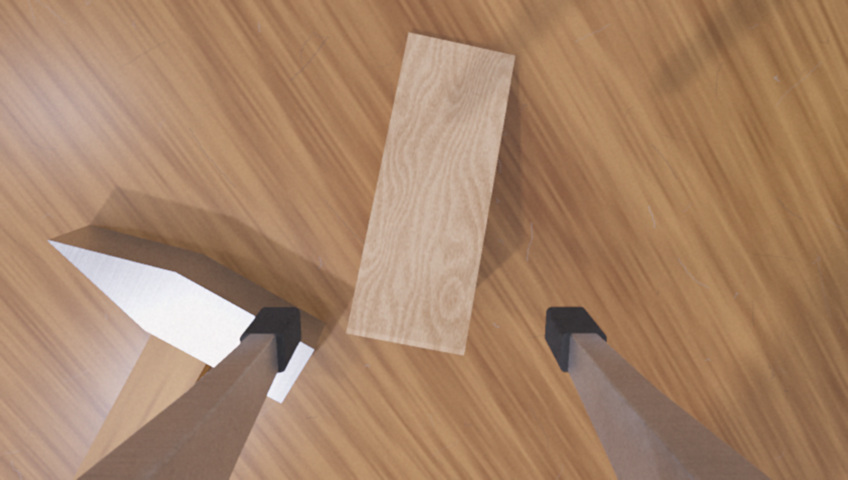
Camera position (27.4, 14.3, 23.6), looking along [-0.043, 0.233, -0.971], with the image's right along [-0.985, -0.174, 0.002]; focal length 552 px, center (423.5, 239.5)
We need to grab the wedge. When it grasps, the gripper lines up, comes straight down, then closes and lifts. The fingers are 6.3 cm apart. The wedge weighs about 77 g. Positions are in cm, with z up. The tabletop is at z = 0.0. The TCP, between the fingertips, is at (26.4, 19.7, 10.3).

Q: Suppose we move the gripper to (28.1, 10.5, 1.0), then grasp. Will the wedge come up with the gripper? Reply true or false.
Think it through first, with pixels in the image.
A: Open fingertips: (338, 2) and (503, 2)
Their height above the table: 1.0 cm
Way in: clear.
Between the pads: nothing. They close 2.3 cm to the side of it.
Answer: false
